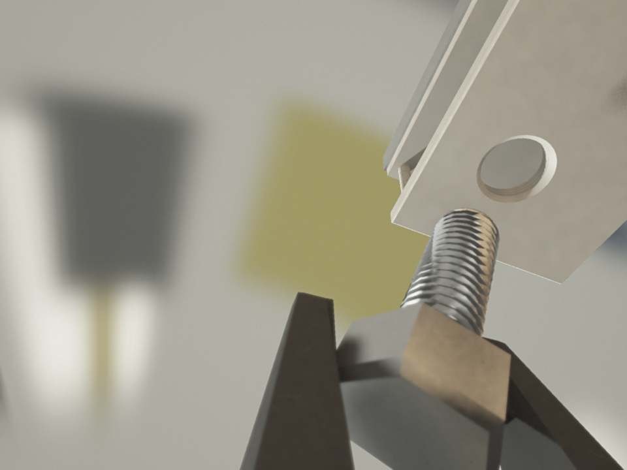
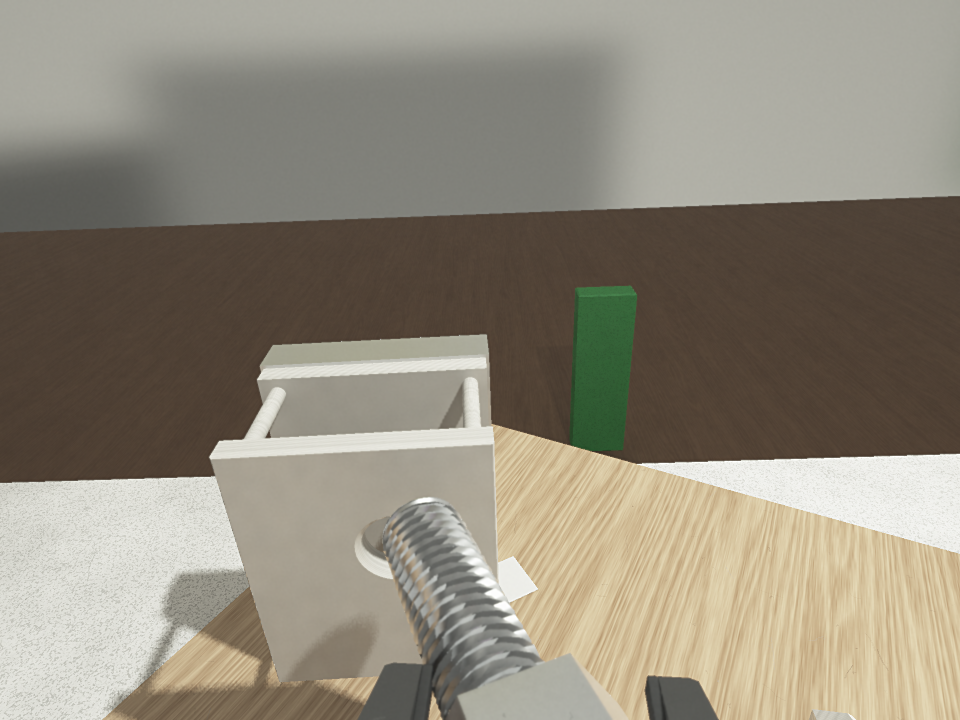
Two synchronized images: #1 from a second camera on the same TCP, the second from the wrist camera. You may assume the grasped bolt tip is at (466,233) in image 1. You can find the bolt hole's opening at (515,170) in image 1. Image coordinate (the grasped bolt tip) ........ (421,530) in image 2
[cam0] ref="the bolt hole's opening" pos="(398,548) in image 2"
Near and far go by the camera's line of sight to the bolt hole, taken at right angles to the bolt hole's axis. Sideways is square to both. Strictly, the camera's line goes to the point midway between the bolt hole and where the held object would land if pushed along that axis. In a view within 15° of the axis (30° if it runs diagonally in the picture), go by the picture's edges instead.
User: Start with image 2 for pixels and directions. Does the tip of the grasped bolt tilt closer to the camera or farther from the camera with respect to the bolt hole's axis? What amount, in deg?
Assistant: farther, 8.9 degrees
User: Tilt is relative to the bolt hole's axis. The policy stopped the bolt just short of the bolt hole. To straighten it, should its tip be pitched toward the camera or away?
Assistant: Its tip should be pitched toward the camera.
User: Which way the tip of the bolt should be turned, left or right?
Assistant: It should be turned to the right.
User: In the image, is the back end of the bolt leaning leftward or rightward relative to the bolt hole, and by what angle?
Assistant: Rightward, 17.6°
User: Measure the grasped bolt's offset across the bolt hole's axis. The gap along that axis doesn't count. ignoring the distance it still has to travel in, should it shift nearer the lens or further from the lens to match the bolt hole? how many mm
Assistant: further from the lens, 21 mm
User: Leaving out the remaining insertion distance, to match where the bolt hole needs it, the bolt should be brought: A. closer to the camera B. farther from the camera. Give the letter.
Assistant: B
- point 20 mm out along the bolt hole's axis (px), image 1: (537,201)
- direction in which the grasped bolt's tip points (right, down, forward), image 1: [0.45, -0.50, 0.74]
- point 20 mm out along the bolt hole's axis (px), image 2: (391,608)
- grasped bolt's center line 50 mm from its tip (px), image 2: (500,705)
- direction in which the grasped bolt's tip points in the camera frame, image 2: [-0.35, -0.33, 0.87]
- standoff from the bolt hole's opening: 15 mm
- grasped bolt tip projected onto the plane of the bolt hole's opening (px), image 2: (423,490)
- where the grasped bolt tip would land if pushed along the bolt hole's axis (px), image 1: (457,210)
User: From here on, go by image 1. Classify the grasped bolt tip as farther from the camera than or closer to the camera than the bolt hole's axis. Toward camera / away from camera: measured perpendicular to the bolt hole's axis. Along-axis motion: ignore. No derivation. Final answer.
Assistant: farther
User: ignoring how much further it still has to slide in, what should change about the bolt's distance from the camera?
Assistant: make it closer
